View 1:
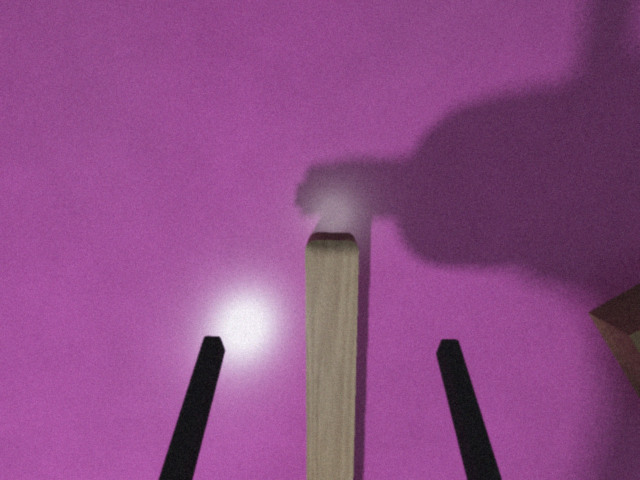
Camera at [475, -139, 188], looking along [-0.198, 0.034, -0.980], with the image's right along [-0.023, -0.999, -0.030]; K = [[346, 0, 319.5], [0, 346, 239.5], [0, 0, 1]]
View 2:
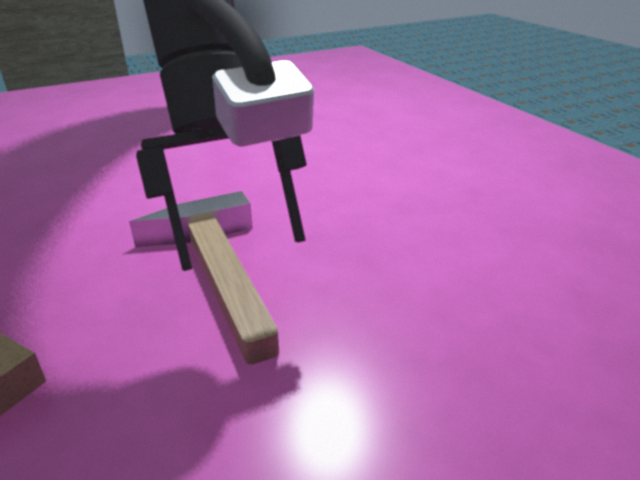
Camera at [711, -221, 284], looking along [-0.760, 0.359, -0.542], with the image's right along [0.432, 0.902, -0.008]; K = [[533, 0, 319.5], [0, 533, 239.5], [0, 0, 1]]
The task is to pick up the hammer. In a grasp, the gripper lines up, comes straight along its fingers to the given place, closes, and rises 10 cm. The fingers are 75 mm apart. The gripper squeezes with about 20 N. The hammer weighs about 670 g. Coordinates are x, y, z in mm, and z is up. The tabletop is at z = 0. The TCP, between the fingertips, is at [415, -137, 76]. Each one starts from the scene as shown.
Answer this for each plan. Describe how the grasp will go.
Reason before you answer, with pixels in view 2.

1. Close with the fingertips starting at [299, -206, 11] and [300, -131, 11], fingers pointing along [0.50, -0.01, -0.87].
Open fingertips: [134, 268] and [217, 248]
Their height above the table: 11 mm
Way in: a finger hits the hammer at [214, 233].
Answer: A finger hits the hammer on the way in.

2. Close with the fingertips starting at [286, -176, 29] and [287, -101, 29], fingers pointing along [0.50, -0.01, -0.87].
Open fingertips: [162, 236] and [242, 218]
Their height above the table: 29 mm
Way in: clear.
Between the pads: nothing. They close 5 mm short of it.
Answer: The fingers miss it, and close on air.
